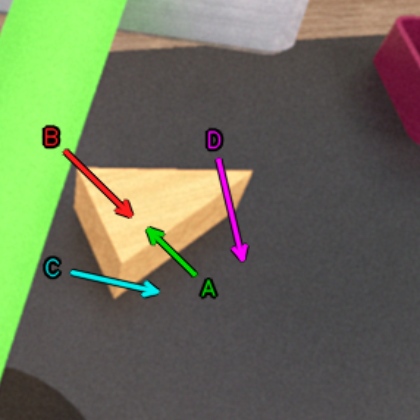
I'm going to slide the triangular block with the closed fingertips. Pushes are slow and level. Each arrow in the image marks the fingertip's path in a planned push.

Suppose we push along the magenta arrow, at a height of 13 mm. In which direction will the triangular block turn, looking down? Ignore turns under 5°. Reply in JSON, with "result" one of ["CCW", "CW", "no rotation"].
{"result": "CW"}
